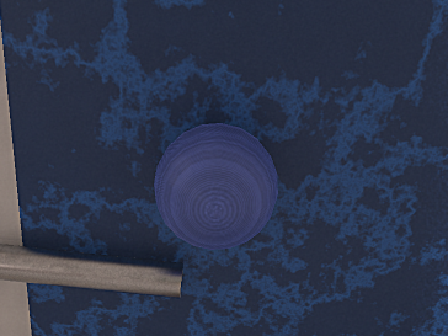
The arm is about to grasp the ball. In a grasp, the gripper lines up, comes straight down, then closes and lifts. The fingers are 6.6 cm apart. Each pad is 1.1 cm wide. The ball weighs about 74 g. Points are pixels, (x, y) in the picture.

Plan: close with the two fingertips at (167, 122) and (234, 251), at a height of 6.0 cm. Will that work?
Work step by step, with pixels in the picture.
Way in: clear.
The fingers overlap it by 0.2 cm from their tips.
They meet a corner or a slope.
That's too steep for friction to hold.
Answer: No
